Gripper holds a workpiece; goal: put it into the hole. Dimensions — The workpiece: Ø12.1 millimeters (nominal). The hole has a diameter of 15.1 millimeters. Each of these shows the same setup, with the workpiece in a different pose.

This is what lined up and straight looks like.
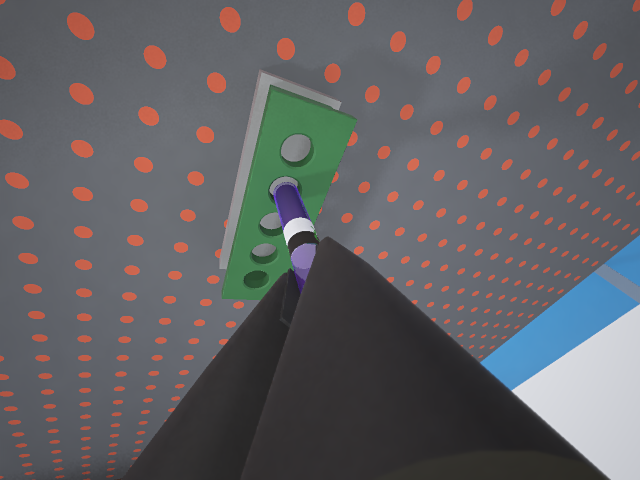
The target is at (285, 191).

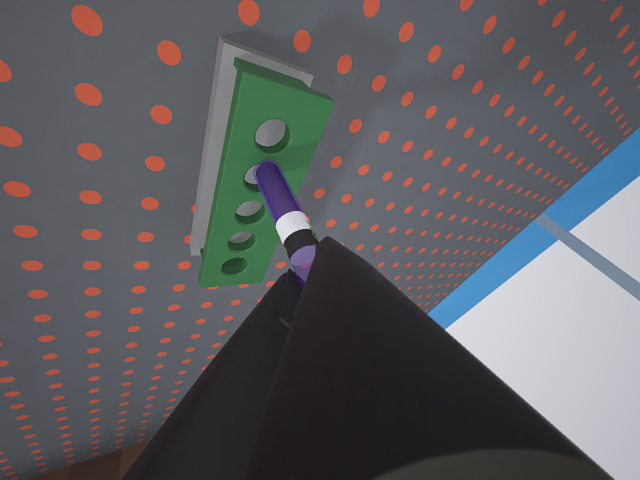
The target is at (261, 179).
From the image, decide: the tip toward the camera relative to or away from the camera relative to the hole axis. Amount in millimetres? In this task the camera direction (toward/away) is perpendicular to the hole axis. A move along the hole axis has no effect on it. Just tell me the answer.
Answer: 6.0 mm toward
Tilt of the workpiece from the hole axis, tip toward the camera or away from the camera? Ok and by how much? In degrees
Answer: 6° toward
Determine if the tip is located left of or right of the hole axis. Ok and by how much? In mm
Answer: 3.9 mm right
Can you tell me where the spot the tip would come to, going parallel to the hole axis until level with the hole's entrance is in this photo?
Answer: (264, 165)
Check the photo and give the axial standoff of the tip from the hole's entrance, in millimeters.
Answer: 3.3

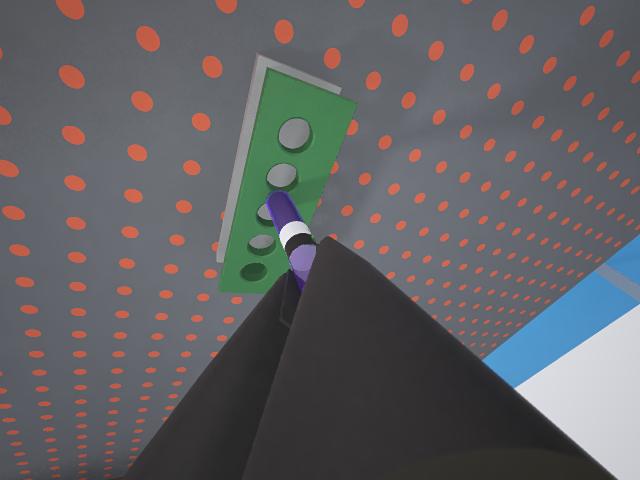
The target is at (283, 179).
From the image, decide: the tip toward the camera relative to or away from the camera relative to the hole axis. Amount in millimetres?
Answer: 9.2 mm away
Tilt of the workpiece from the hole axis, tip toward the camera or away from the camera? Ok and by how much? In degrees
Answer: 3° away
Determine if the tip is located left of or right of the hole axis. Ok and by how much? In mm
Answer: 5.6 mm left
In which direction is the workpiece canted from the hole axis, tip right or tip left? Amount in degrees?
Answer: 5° left
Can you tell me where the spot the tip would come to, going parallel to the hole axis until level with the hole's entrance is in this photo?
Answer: (277, 199)
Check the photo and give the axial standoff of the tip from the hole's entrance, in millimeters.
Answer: 0.7

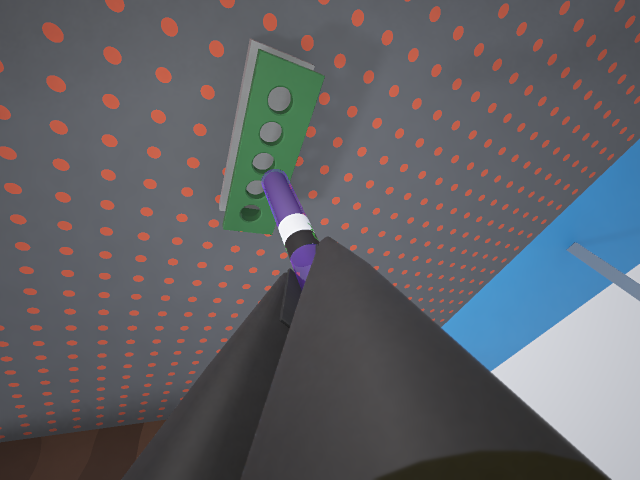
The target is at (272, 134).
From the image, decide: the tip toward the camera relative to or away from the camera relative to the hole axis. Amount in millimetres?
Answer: 5.3 mm toward
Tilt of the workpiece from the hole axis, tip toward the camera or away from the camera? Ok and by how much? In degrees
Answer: 8° toward
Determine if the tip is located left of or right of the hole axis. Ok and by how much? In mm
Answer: 8.5 mm left
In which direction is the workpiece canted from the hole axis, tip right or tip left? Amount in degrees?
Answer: 1° left
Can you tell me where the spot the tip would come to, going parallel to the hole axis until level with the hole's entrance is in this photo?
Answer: (256, 132)
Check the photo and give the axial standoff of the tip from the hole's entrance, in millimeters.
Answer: 62.5

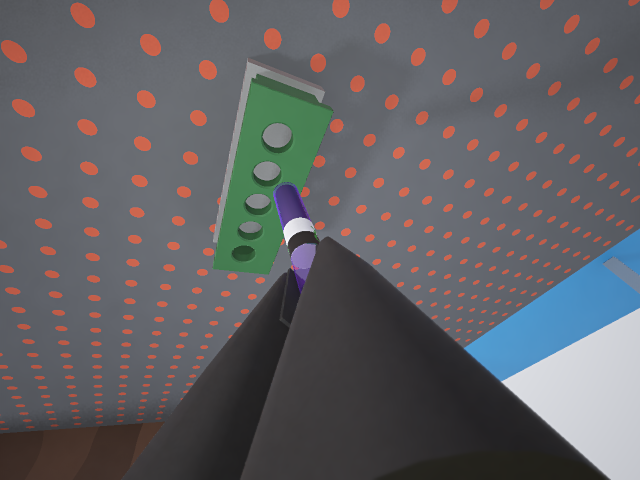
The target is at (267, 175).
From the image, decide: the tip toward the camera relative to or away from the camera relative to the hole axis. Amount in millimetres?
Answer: 0.7 mm toward
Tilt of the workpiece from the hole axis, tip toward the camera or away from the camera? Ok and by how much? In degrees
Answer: 4° away
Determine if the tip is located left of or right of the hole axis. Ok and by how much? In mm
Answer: 7.5 mm right
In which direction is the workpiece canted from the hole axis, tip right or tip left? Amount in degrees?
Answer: 4° left
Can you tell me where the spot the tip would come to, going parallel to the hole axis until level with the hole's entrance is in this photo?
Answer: (281, 172)
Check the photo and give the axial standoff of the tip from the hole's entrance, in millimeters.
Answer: 19.6

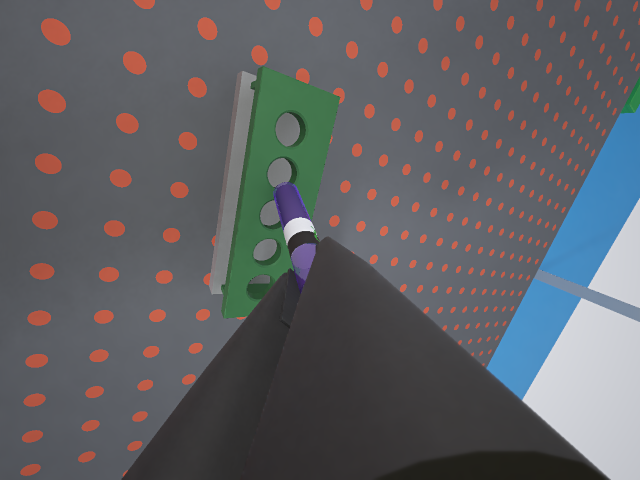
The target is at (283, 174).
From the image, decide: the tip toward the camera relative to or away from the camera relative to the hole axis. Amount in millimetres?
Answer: 4.0 mm away
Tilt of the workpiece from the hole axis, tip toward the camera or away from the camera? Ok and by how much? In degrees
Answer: 4° away
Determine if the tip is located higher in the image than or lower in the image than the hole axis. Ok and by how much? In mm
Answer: 7.2 mm lower
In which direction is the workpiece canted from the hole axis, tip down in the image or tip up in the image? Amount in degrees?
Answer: 20° up
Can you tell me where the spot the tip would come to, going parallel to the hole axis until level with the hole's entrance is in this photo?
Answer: (284, 191)
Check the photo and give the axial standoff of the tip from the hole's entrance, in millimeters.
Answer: 2.0

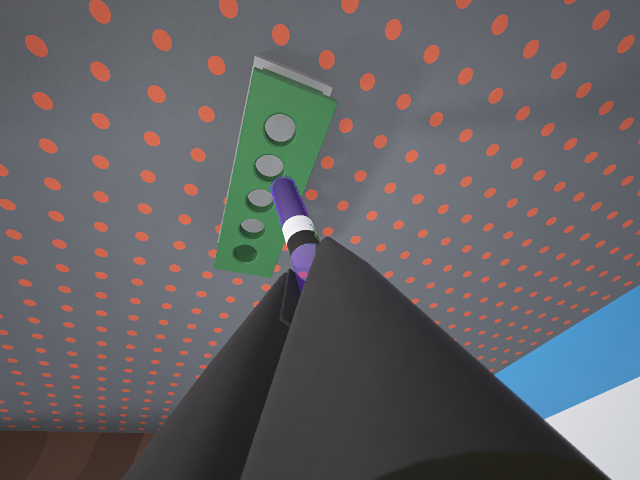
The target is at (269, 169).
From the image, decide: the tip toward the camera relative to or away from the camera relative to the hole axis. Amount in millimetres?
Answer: 0.1 mm away
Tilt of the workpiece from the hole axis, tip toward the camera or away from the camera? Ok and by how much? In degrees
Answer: 3° toward
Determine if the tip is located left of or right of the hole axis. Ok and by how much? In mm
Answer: 6.5 mm right
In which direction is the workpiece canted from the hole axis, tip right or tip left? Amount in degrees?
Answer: 10° left
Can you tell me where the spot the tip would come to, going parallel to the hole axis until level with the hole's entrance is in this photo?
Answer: (282, 170)
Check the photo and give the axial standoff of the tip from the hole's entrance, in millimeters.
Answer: 17.2

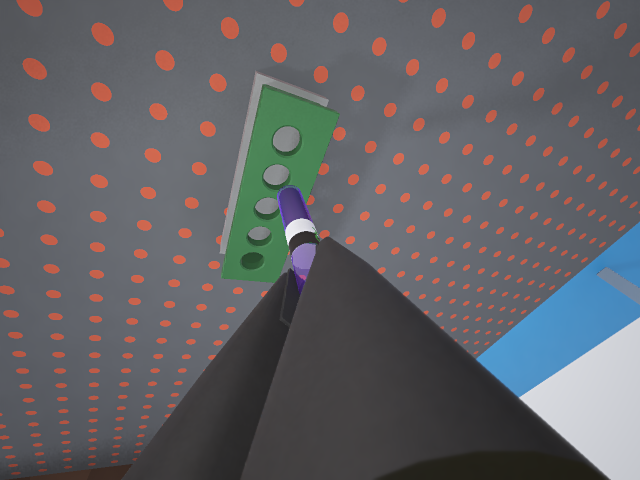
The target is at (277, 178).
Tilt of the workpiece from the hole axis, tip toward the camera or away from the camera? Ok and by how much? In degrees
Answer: 1° away
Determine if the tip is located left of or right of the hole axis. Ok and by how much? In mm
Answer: 3.2 mm right
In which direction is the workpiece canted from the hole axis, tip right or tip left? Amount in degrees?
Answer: 1° right
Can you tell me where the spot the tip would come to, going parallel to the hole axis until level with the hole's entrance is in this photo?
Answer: (283, 177)
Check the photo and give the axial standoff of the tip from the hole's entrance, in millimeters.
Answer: 21.4
